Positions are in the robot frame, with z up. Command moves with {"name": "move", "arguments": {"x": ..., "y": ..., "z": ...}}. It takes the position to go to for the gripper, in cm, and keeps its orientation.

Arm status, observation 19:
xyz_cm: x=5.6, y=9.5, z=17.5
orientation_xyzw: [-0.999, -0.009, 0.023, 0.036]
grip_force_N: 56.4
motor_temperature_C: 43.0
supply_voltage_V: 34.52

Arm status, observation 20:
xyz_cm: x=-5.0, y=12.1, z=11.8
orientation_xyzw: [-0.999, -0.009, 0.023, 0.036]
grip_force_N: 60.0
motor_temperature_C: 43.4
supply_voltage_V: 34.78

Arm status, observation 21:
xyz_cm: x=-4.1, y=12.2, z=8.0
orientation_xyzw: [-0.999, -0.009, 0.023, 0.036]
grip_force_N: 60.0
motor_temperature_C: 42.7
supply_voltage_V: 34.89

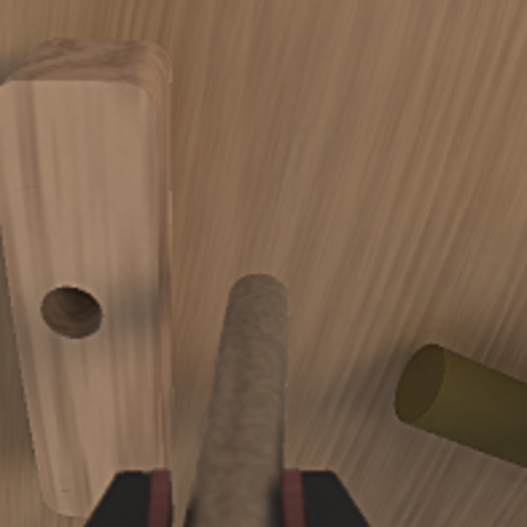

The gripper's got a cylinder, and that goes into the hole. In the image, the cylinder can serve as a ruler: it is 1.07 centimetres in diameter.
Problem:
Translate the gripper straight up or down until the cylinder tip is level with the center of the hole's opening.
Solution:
{"name": "move", "arguments": {"x": -4.1, "y": 12.2, "z": 7.5}}
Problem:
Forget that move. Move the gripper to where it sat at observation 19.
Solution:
{"name": "move", "arguments": {"x": 5.6, "y": 9.5, "z": 17.5}}
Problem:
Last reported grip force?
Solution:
60.0 N
